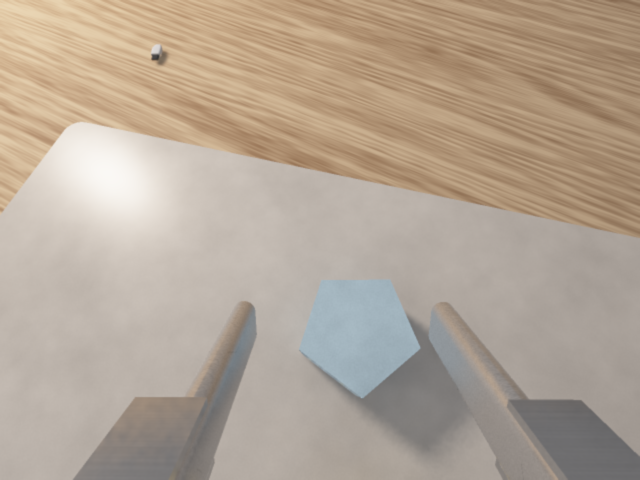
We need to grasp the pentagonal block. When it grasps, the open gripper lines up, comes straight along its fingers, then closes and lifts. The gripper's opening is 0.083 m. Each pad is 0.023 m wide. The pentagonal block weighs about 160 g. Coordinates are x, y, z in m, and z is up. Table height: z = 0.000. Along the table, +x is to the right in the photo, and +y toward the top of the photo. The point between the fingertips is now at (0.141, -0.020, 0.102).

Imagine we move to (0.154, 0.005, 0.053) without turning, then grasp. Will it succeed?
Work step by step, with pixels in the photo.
Open fingertips: (293, 295) and (419, 295)
Their height above the table: 0.053 m
Way in: clear.
Between the pads: nothing. They close 0.002 m short of it.
Answer: No.

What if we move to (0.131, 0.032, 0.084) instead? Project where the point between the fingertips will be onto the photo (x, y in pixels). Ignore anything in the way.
(320, 240)

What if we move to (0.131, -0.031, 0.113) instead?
(321, 343)

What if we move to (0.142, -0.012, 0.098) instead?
(342, 306)

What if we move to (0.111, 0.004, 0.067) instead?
(288, 292)
